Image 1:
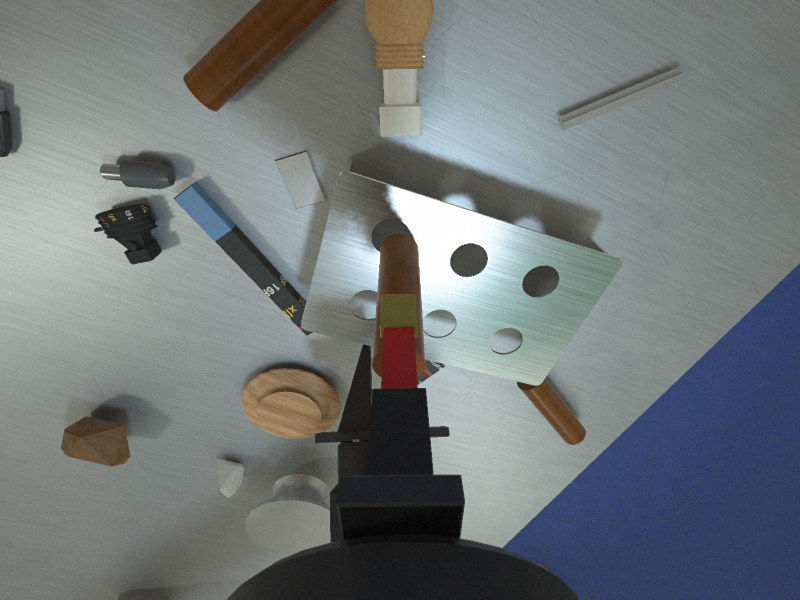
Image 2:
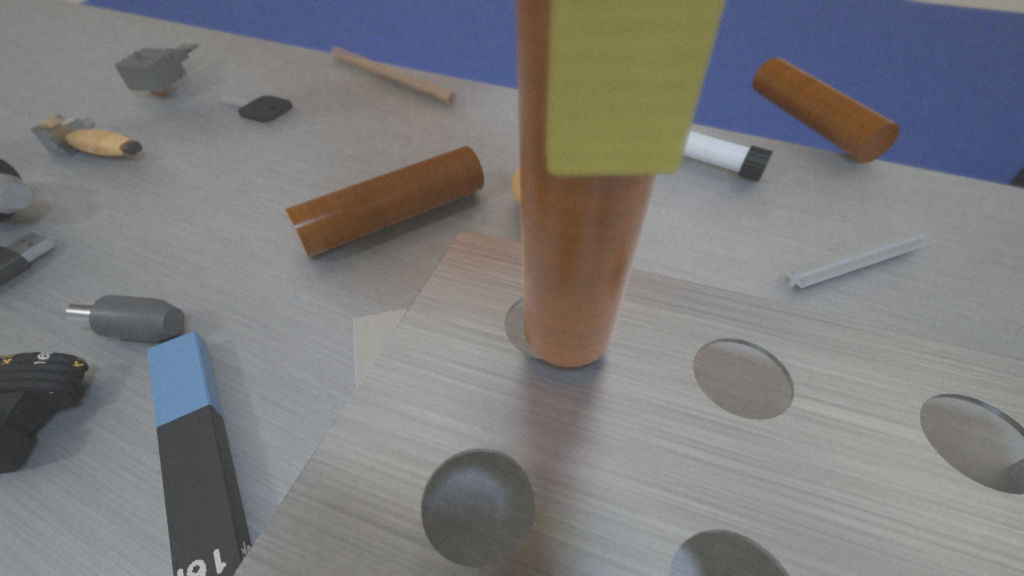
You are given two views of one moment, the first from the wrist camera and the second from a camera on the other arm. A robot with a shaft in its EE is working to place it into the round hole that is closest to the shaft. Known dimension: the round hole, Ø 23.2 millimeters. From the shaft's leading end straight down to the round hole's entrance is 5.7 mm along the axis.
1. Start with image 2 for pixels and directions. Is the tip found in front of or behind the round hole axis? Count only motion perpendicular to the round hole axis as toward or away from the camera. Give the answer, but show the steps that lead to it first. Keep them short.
Image 2: tip at [568, 326], round hole at [547, 323]
Image 1: tip at [399, 250], round hole at [391, 237]
Let g be the gap along the axis, d the offset away from image 2's camera, and s the offset to the right in image 2
s ≈ 5.3 mm
In image 2 it looks -0.3 mm out along the axis: 0.63 g + 0.77 d - 0.03 s = -0.3
In image 1 it looks 7.4 mm out along the axis: 0.4 g - 0.91 d + 0.13 s = 7.4
Solving: g = 5.7 mm, d = -4.9 mm
So: in front
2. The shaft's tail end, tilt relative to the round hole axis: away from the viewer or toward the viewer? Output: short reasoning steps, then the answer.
If it were straight, the shaft would be seen about 39° from end-on
It's seen about 31° from end-on
Its tail end leans 39 - 31 = 8° toward the viewer, so its tip points away from the viewer
So: toward
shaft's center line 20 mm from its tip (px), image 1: [399, 270]
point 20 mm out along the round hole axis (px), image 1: [391, 252]
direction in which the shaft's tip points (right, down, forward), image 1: [0.00, -0.64, 0.77]
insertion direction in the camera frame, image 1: [-0.03, -0.53, 0.85]
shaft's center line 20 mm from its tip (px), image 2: [573, 278]
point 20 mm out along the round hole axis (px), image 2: [552, 270]
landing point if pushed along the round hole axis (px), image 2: [566, 340]
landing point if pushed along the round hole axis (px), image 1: [399, 246]
